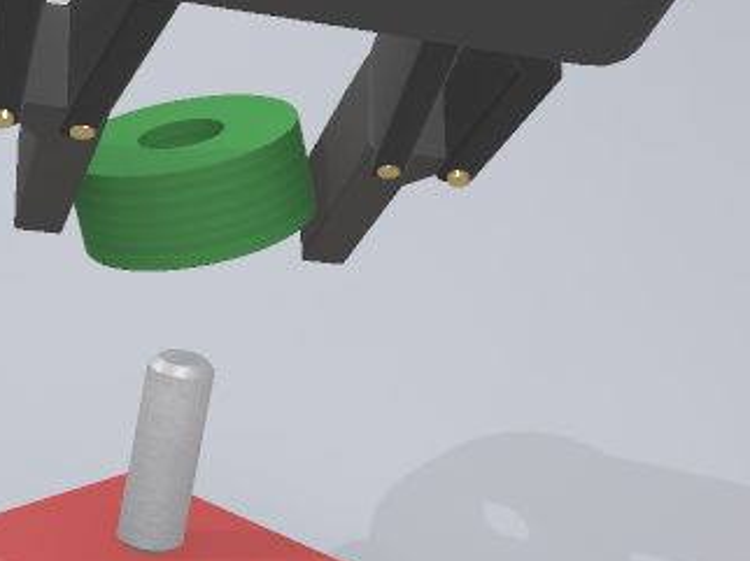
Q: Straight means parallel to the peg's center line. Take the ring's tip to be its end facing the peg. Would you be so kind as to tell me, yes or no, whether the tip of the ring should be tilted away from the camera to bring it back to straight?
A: No
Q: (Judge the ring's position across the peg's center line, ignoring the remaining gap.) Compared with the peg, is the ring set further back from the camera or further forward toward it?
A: Further forward
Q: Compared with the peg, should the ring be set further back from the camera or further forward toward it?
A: Further back
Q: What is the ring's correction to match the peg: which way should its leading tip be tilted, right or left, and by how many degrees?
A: Left, 21 degrees
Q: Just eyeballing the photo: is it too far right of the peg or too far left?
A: It's too far left.
